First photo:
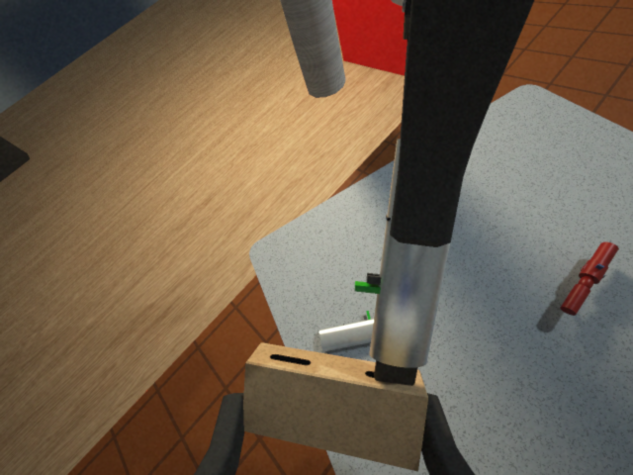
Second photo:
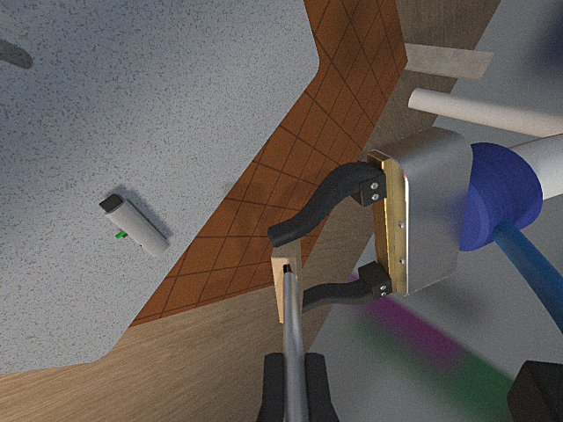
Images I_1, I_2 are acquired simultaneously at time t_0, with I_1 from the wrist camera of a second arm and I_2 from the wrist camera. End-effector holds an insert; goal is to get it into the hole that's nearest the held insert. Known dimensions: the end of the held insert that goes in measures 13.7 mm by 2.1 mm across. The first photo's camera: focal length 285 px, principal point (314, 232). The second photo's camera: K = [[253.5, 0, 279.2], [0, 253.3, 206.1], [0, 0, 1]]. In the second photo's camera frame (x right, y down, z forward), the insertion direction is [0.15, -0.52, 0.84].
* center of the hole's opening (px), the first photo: (387, 377)
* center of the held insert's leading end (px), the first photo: (393, 381)
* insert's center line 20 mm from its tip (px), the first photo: (402, 329)
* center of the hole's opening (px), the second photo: (286, 273)
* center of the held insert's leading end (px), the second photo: (289, 271)
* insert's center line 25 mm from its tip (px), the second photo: (291, 307)
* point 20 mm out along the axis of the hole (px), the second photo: (282, 300)
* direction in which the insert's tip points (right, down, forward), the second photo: [0.00, -0.50, 0.86]
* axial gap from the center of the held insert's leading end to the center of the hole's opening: 0.3 mm
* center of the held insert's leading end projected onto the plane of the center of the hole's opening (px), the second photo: (289, 271)
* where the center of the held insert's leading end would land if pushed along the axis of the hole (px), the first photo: (393, 381)
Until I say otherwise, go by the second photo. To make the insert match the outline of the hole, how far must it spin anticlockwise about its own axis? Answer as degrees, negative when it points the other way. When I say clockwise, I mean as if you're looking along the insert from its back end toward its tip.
-4
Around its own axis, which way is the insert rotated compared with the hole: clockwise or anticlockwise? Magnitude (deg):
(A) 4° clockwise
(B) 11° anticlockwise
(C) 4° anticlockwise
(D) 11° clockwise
C
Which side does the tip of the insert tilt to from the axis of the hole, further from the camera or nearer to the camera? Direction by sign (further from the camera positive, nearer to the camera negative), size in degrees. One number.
2
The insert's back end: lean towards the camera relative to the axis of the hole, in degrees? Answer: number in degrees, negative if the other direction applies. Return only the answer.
2
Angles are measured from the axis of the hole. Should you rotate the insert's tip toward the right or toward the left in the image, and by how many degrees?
Toward the right, 8°
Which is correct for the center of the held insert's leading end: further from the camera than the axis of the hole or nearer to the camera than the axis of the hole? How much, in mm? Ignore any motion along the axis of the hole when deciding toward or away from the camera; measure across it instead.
2.2 mm nearer
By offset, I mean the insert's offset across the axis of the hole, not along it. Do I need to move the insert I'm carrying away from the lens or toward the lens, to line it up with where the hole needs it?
I need to move it away from the lens.
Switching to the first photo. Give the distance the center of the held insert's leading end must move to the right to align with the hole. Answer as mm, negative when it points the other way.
-2.1
